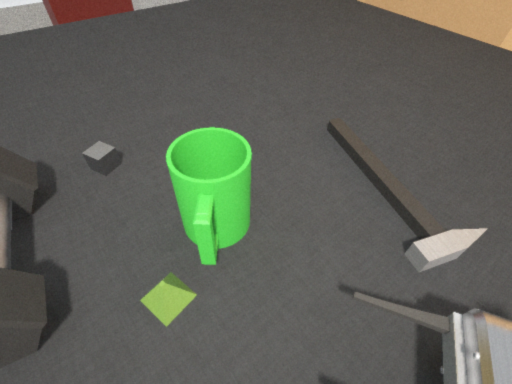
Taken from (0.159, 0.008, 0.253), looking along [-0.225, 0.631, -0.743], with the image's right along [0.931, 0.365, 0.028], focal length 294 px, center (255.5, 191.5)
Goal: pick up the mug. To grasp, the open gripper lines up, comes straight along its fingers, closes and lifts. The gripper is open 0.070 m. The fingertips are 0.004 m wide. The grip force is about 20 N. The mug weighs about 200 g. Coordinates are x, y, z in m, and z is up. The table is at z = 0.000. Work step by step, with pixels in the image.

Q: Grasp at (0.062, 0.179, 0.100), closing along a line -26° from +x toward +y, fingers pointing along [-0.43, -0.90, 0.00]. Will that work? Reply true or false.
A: Open fingertips: (192, 121) and (245, 162)
Their height above the table: 0.100 m
Way in: clear.
Between the pads: nothing. They close 0.005 m to the side of it.
Answer: false
